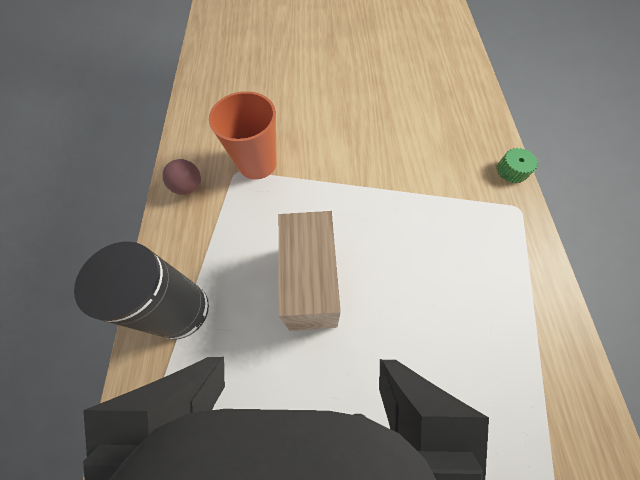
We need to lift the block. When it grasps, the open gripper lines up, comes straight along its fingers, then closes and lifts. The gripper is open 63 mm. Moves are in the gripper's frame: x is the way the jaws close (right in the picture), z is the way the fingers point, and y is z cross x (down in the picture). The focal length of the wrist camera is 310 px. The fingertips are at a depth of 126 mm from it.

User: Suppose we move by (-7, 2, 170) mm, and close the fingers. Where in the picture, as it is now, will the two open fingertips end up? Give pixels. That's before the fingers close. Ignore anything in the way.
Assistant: (276, 281) and (341, 281)

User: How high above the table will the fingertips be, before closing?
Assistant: 76 mm

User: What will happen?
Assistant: It's held firmly, and lifts cleanly.

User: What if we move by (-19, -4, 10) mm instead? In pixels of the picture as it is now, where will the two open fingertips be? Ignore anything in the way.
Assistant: (190, 350) and (333, 352)

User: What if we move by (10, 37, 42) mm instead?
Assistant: (269, 396) and (383, 398)
